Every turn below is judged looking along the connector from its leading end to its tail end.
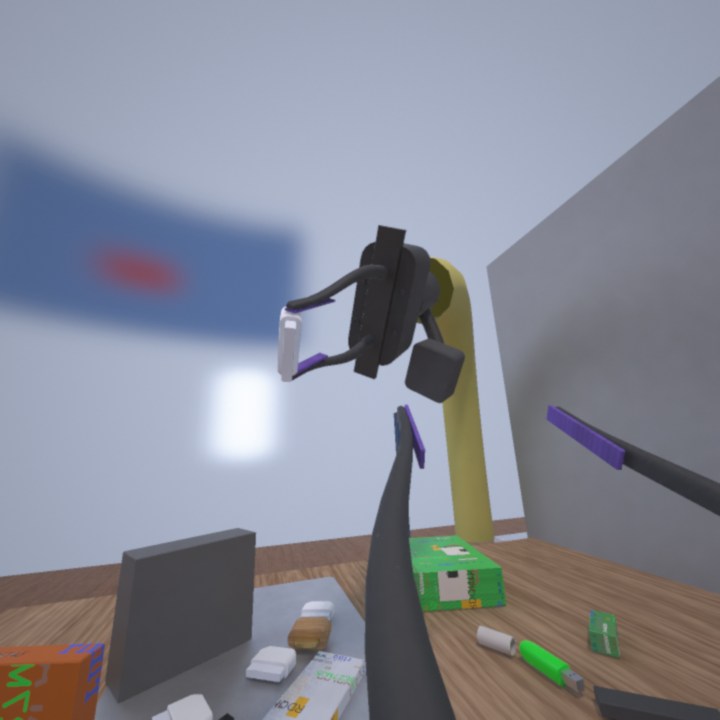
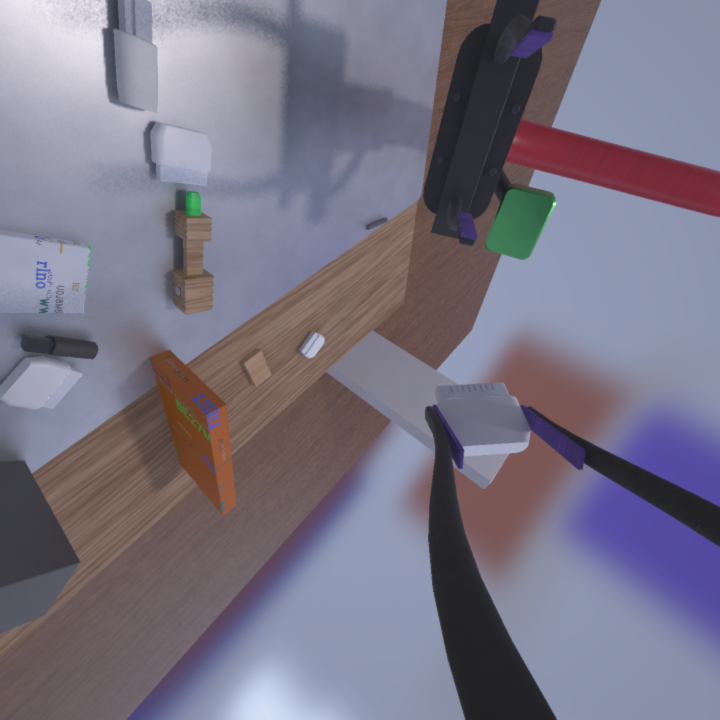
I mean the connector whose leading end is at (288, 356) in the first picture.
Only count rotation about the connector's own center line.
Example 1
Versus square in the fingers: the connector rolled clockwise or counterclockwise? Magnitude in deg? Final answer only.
0°

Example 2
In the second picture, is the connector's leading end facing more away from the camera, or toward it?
Away
